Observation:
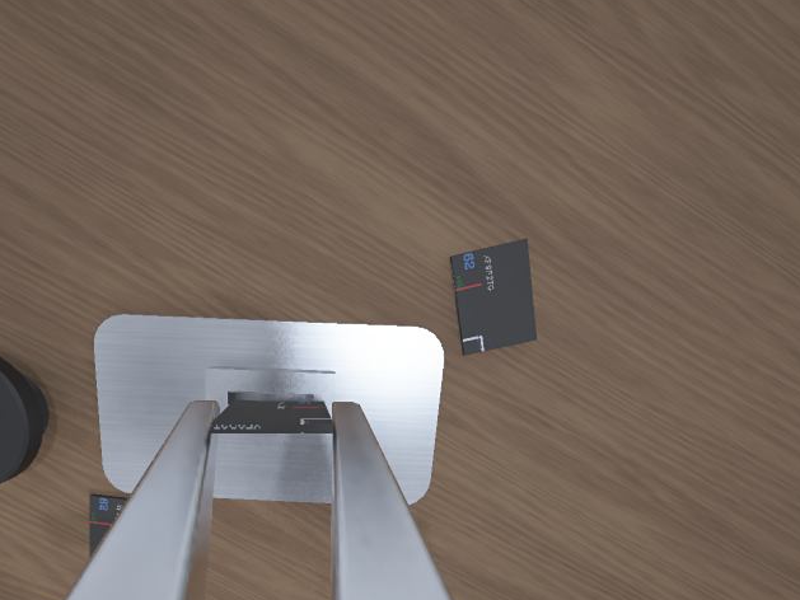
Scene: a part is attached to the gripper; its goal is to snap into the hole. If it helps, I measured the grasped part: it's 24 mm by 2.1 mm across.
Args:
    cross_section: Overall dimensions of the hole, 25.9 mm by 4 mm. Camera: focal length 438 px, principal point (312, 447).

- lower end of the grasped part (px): (279, 404)
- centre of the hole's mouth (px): (269, 400)
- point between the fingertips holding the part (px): (275, 405)
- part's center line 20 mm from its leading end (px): (275, 417)
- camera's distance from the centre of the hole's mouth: 13.5 cm
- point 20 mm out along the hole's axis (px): (260, 410)
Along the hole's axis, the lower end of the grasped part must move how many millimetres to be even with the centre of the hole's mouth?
Can't tell exactly from nearly end-on: about 10 to 25 mm. A side view would settle it.
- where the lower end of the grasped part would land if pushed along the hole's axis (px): (284, 397)
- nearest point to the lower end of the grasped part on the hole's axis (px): (262, 408)
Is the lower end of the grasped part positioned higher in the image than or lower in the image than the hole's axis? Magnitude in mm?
higher, 1.0 mm
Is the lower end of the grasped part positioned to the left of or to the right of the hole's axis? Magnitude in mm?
right, 4.4 mm
